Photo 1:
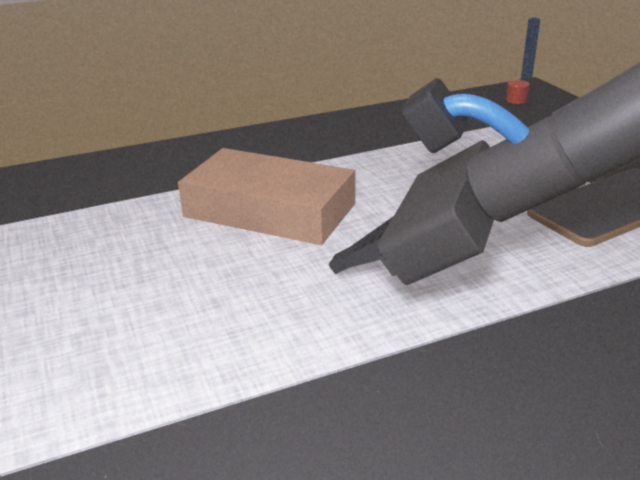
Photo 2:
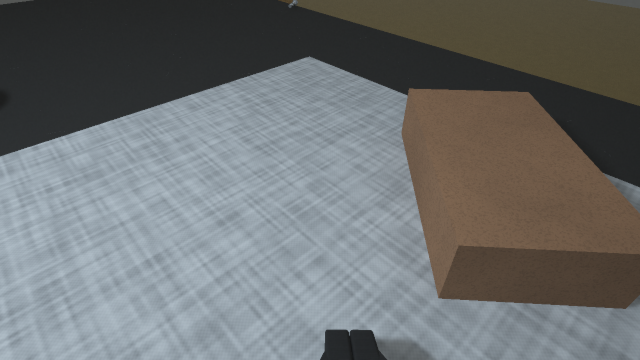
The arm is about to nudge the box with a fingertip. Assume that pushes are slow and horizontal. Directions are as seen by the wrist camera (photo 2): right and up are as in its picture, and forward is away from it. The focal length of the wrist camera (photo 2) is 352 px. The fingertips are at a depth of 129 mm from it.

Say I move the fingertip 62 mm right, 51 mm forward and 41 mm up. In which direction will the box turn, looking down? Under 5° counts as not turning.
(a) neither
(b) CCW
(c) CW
b
